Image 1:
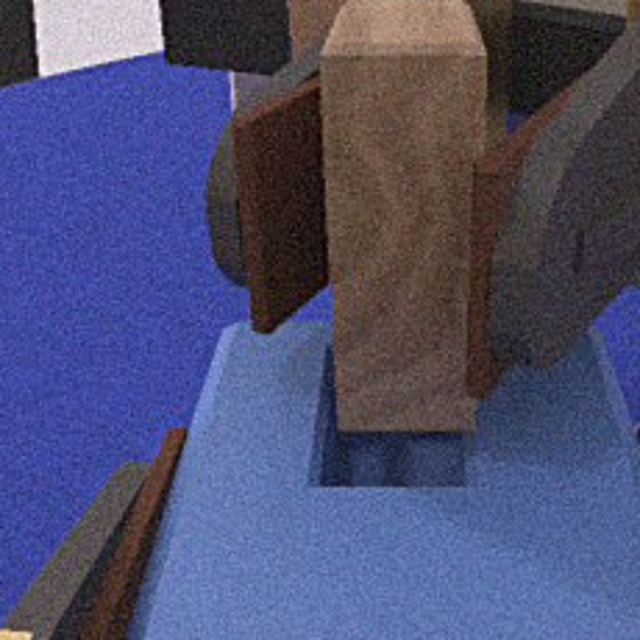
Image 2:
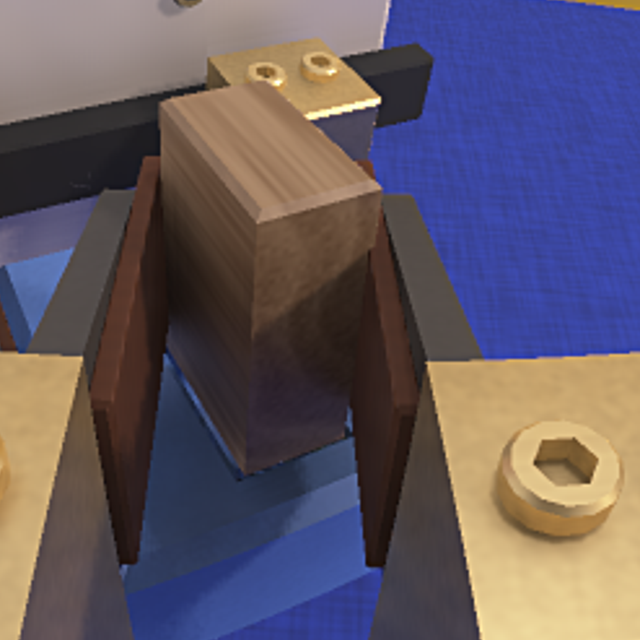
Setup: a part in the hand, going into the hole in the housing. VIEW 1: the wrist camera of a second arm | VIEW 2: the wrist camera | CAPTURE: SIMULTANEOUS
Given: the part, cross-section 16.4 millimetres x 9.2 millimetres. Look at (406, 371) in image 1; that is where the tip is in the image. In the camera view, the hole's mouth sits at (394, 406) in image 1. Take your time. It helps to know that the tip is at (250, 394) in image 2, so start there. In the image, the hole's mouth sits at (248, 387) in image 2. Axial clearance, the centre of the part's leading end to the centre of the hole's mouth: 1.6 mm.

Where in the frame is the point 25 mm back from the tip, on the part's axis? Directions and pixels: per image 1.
(404, 41)
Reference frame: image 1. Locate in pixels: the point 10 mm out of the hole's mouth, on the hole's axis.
(392, 287)
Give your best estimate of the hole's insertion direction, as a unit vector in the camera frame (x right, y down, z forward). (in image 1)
[0.00, 0.82, 0.58]
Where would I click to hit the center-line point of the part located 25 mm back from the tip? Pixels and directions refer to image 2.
(262, 154)
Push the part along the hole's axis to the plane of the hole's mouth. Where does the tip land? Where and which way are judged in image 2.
(250, 406)
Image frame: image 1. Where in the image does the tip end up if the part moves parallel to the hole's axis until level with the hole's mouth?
(406, 389)
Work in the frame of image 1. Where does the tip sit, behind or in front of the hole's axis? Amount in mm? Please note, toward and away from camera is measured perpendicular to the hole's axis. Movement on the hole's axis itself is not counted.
behind, 2.2 mm
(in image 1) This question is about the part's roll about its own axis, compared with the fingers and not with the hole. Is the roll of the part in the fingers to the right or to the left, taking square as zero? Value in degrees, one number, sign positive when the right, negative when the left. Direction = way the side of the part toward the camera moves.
27
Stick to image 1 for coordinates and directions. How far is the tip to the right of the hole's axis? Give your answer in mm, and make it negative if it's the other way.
1.0
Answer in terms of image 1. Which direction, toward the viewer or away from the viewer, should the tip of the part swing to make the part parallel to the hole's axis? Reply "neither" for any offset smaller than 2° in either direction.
neither
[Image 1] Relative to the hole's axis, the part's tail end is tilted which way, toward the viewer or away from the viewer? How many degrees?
0°
